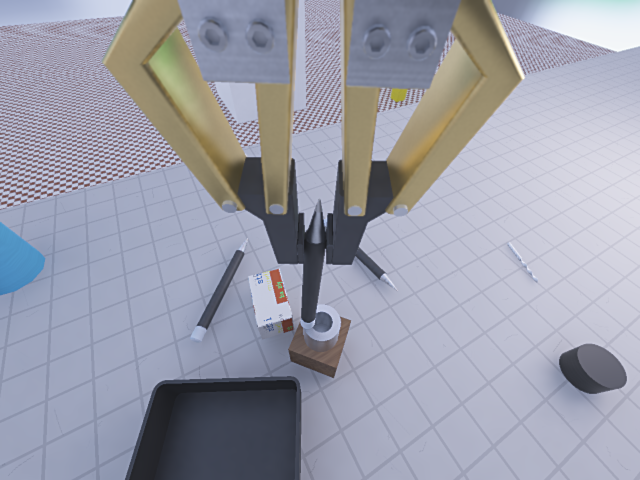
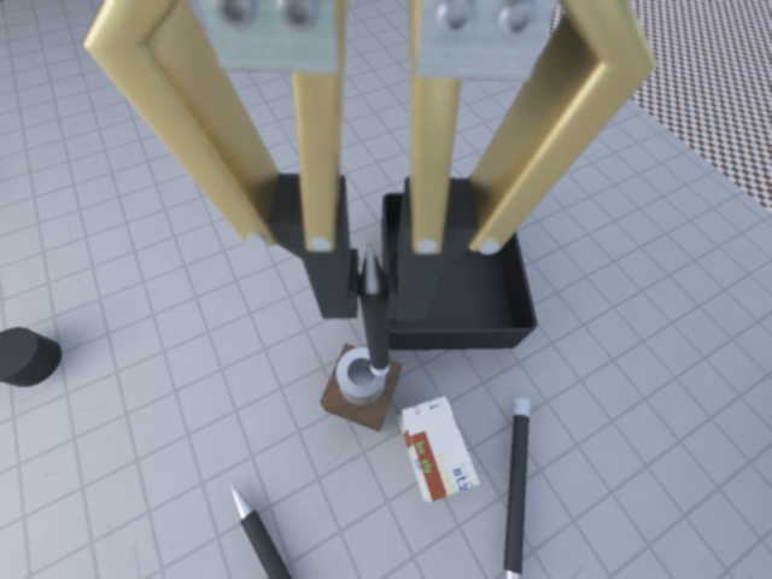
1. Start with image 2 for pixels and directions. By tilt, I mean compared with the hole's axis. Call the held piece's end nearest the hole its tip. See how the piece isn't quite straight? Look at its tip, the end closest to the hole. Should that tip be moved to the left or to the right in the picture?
Left
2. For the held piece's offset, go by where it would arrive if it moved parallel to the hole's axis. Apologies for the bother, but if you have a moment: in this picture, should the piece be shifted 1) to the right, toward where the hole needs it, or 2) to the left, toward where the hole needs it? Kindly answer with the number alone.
2
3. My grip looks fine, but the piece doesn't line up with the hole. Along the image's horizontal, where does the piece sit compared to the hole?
To the right of it.
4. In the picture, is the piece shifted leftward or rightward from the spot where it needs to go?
It's shifted rightward.
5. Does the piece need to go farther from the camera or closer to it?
Closer to the camera, by 2 mm.
